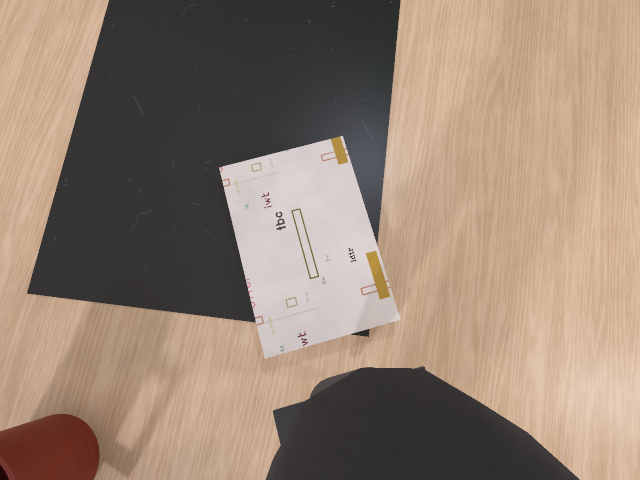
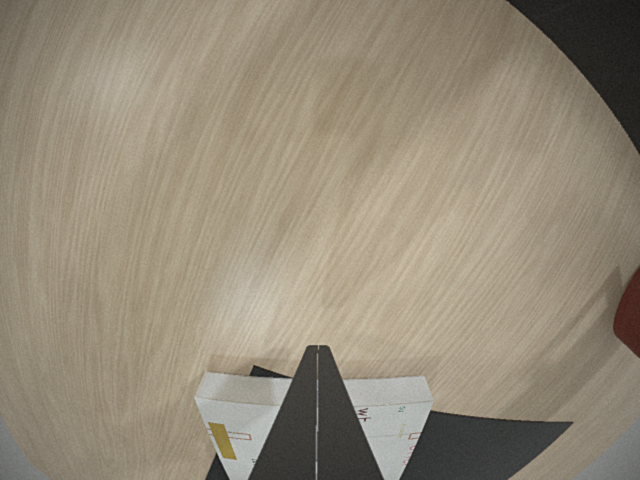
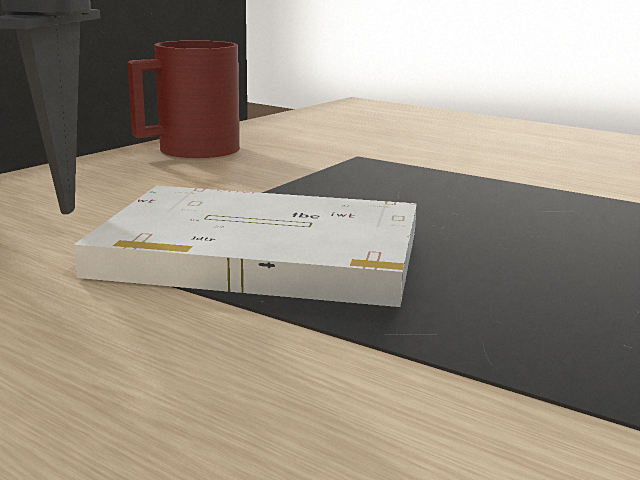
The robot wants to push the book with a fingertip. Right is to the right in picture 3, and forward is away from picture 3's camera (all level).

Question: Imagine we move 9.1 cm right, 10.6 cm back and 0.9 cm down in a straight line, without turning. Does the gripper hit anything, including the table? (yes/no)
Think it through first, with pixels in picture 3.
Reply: Path of the gripper's tip: (68, 212) to (177, 290)
Height above the table: 1.7 cm to 0.8 cm
After 4.6 cm, a finger hits the book at (97, 227).
Answer: yes
